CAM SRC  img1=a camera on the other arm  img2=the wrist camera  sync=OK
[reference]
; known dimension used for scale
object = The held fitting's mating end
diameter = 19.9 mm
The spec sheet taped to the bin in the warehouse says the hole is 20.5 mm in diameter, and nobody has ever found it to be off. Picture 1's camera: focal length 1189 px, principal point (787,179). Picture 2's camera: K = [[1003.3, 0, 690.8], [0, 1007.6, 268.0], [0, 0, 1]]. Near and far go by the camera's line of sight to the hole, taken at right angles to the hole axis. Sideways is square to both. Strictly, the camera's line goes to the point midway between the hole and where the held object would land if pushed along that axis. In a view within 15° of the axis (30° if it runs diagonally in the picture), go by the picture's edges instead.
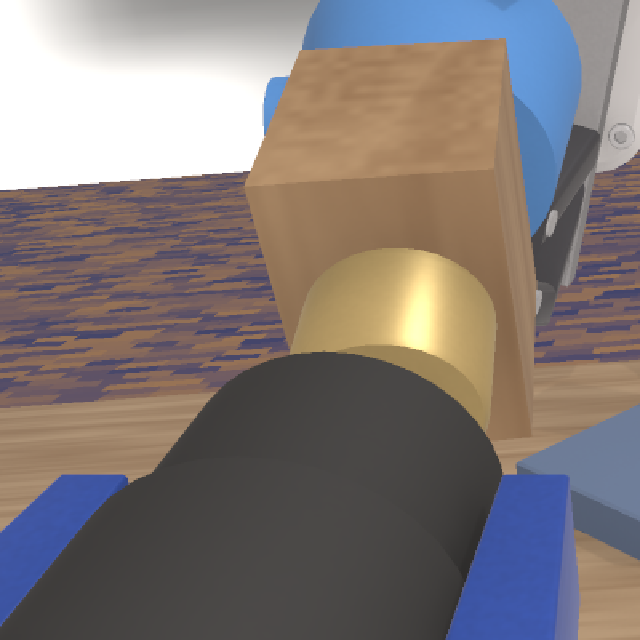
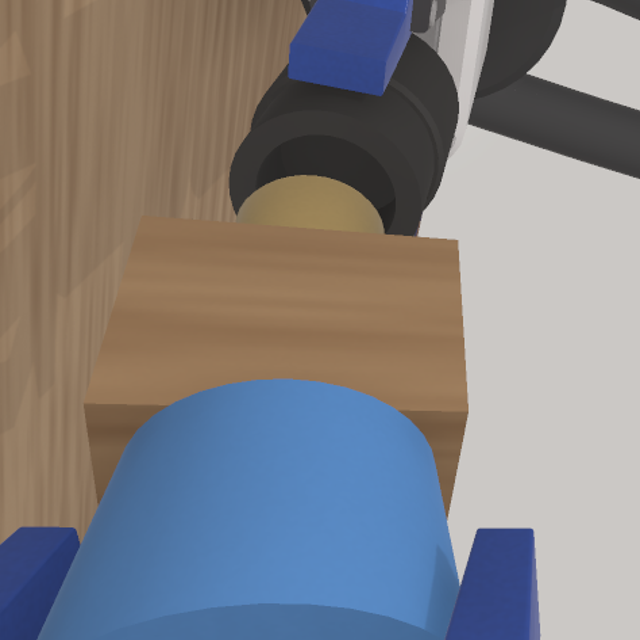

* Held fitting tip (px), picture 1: (384,419)
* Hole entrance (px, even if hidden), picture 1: (348,487)
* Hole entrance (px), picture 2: (326,197)
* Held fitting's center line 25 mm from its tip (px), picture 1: (411,265)
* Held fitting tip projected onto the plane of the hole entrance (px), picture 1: (348,486)
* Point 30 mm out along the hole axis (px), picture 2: (274,303)
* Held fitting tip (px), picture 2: (311,229)
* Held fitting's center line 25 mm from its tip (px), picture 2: (298,354)
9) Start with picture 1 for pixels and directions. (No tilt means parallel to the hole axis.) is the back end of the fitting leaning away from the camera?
no
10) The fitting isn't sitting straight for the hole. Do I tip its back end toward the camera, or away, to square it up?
Away
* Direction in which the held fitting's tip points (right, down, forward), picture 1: [0.16, 0.54, -0.83]
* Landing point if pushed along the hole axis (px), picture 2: (327,197)
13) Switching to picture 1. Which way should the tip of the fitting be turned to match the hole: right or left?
Left
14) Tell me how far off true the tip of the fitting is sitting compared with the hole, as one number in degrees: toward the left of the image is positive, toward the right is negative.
-12.5°
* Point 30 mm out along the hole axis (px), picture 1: (438,317)
